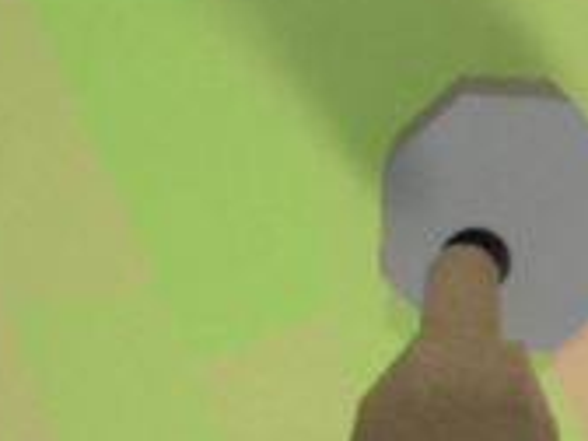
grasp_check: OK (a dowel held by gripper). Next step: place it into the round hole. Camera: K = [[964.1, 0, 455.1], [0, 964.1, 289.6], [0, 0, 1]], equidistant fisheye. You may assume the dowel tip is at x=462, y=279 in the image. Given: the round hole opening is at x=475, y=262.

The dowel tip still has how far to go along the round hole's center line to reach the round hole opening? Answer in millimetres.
Can't tell exactly at this size: roughly 6 to 26 mm. A closer look would settle it.

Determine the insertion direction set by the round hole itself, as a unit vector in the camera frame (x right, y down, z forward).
[0.00, -0.30, 0.95]

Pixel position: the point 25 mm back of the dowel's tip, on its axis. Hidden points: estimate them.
x=461, y=333

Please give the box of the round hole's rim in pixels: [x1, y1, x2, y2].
[438, 227, 511, 296]

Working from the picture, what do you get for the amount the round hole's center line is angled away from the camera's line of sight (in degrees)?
16.0°

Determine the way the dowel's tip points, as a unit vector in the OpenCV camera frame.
[0.02, -0.37, 0.93]

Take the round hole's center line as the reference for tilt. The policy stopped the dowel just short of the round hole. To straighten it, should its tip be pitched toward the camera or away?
Its tip should be pitched away from the camera.

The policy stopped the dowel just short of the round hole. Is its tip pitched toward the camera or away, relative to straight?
Its tip is pitched toward the camera.

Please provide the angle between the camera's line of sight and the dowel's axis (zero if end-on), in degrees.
20.9°

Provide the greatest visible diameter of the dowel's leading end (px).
73 px

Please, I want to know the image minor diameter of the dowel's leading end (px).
68 px

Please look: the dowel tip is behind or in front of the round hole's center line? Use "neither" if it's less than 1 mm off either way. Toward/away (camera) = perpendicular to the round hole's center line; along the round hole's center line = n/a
neither

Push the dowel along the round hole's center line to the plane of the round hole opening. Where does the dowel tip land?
x=462, y=263
